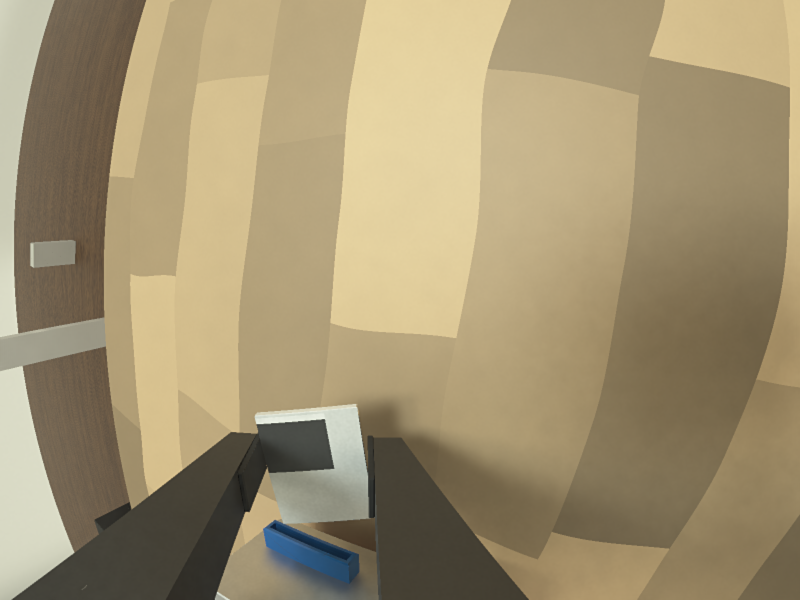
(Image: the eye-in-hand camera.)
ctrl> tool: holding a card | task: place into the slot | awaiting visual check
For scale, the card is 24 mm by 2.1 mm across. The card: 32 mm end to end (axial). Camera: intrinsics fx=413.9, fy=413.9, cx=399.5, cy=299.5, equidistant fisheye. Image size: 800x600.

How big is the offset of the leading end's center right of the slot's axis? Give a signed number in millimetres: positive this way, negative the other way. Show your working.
Leading end at [328, 519], slot at [308, 540]
Gap along the axis ≈ 6.2 mm
Pushed straight in, it lands at [330, 537]
Its miss has a component of 21.7 px right
Scale that way ≈ 3.78 px/mm
Offset = 21.7 / 3.78 = 5.7 mm
Answer: 5.7
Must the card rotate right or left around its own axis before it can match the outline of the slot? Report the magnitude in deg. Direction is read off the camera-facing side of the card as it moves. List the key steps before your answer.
Across its leading end, its midline runs from [284, 521] to [374, 515]
Matched to the slot, that would run from [292, 509] to [369, 530]
So it's rolled about 29° right
Answer: left, 29 degrees
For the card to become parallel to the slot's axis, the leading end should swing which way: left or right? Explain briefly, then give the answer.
Leading end at [328, 519]
30 mm back along its center line: [306, 418]
If it were straight, that would be at [323, 417]
The difference has a component of 17.2 px left
At about 4.35 px/mm, that's 17.2 / 4.35 = 4.0 mm
Its rear end leans asin(4.0 / 30) = 8° that way, so its leading end points right
Answer: left
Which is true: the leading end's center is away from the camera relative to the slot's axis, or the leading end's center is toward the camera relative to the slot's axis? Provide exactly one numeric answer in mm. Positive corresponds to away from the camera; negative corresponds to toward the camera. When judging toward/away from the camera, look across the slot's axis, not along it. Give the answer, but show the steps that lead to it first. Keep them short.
Leading end at [328, 519], slot at [308, 540]
Gap along the axis ≈ 6.2 mm
Pushed straight in, it lands at [330, 537]
Its miss has a component of 3.0 px away from the camera
Scale that way ≈ 2.4 px/mm
Offset = 3.0 / 2.4 = 1.2 mm
Answer: 1.2
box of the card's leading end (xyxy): [283, 513, 375, 524]
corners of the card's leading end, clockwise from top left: [284, 519], [374, 513], [375, 518], [283, 524]
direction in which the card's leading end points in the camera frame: [0.10, 0.98, 0.15]
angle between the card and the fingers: 91 degrees
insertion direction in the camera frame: [-0.03, 0.99, 0.15]
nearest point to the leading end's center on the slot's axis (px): [306, 523]
